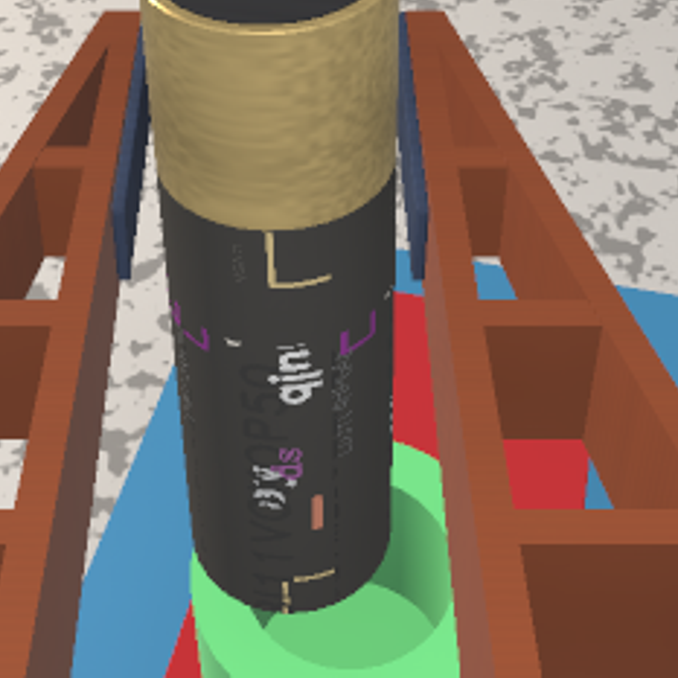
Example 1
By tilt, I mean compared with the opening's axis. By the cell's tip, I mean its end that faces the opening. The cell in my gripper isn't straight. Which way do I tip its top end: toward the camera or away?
Toward the camera.
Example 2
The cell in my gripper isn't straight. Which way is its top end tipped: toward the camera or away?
Away from the camera.
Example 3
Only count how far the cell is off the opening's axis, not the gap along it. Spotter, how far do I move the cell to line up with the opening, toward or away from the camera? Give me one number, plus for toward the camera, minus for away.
-0.9 mm
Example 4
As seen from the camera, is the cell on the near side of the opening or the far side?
near
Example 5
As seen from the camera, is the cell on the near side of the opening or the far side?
near
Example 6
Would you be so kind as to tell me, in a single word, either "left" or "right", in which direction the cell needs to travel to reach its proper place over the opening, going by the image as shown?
right
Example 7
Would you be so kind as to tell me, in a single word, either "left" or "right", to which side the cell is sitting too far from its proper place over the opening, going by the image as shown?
left
